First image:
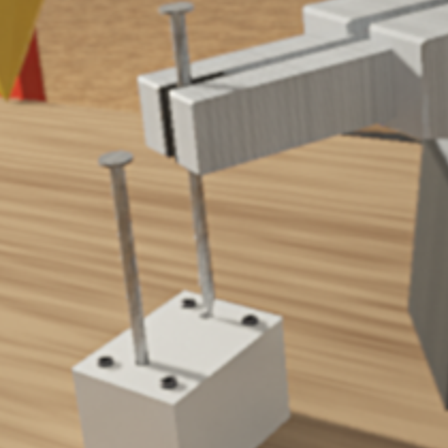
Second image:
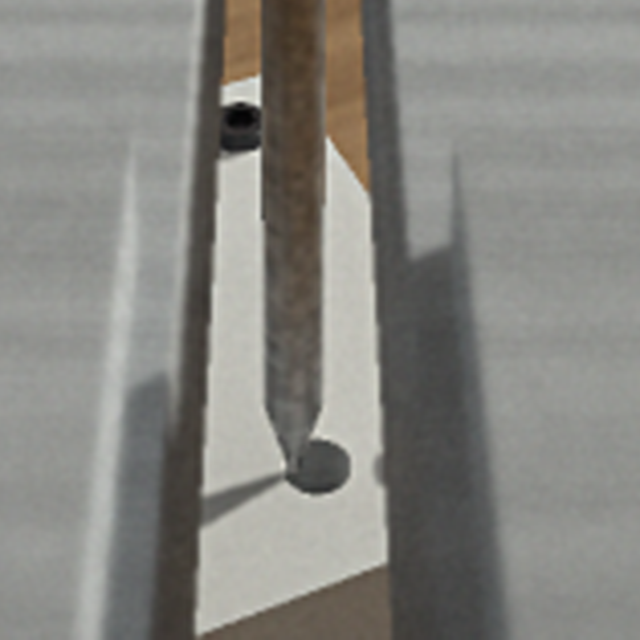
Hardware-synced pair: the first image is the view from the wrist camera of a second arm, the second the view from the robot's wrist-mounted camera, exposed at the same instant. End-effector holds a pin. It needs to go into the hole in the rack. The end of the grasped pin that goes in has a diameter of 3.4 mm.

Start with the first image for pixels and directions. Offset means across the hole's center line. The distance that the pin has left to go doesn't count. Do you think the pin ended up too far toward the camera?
Yes

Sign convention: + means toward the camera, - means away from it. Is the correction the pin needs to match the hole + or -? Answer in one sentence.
The correction is -.
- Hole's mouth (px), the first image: (206, 315)
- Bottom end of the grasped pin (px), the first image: (210, 316)
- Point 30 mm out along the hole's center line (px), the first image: (194, 202)
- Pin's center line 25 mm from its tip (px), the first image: (200, 222)
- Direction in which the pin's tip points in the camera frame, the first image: [0.11, 0.93, 0.36]
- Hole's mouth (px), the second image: (317, 466)
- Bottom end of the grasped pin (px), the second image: (293, 469)
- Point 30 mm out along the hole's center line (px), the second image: (315, 35)
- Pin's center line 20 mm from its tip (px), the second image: (293, 191)
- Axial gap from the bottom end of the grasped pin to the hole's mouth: 0 mm
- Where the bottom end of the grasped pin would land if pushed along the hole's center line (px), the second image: (293, 471)
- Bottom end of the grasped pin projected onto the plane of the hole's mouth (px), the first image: (210, 317)
